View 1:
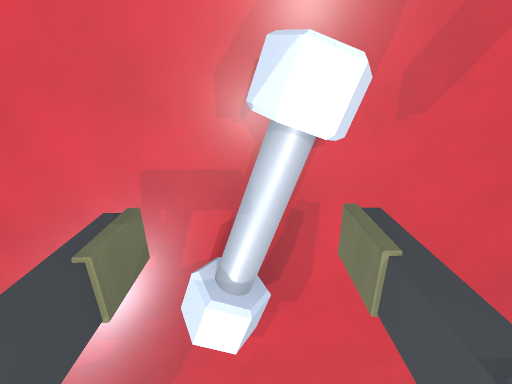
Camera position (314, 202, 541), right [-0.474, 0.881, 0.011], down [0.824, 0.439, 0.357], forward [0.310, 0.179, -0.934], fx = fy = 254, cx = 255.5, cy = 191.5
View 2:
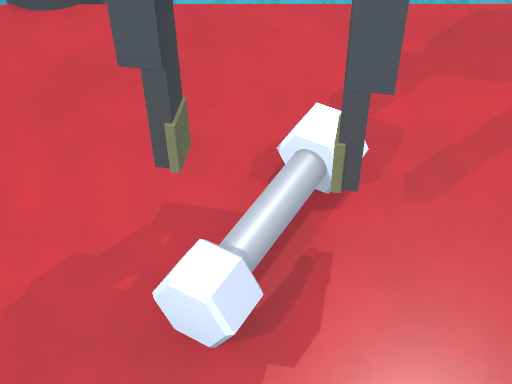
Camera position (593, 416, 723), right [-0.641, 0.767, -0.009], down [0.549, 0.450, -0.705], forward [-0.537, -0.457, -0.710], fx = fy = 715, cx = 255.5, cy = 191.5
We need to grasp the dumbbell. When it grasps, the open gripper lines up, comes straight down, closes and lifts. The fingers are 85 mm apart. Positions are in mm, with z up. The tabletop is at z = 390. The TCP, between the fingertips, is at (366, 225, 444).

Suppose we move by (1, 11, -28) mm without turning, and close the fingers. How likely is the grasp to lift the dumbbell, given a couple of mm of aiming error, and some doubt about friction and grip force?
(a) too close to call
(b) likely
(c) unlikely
c

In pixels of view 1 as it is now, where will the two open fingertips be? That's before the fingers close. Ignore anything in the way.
(184, 216) and (338, 213)
